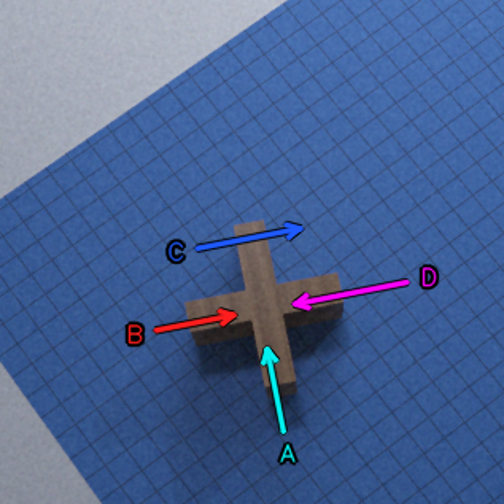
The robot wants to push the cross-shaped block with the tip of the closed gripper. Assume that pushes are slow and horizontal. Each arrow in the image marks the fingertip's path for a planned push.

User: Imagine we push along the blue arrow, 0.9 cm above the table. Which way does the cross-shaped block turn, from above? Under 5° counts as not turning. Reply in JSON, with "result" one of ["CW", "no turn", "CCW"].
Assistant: {"result": "CW"}

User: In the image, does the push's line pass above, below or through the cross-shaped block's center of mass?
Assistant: Above it

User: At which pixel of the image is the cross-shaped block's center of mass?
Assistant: (265, 310)

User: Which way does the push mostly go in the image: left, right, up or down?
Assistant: right

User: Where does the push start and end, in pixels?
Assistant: From (197, 248) to (299, 228)
